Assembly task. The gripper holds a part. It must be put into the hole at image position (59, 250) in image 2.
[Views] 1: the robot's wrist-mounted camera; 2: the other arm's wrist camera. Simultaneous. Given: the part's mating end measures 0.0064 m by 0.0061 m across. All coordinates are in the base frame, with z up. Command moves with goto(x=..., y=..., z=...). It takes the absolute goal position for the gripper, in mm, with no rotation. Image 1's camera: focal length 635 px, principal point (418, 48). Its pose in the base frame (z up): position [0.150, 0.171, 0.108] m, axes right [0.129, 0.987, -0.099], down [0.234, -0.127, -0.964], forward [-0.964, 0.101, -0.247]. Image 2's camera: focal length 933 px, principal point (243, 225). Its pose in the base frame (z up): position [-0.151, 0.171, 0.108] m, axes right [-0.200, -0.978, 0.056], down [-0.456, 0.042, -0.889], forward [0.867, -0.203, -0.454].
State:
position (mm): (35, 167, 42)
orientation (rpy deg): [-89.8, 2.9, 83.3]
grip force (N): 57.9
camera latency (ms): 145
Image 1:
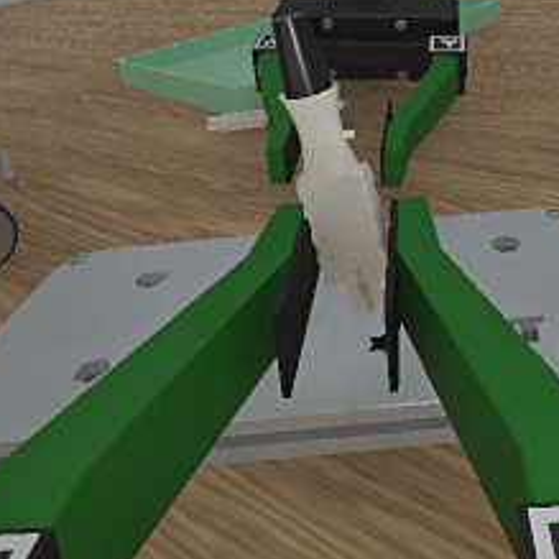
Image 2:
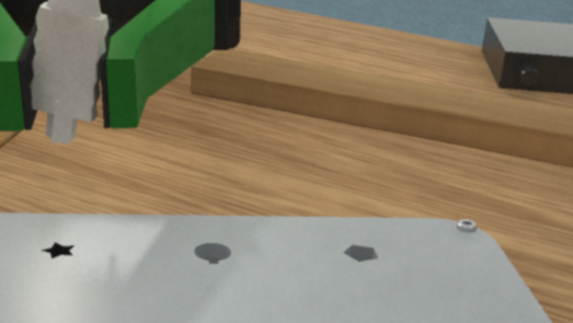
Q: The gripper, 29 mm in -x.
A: goto(x=6, y=167, z=42)
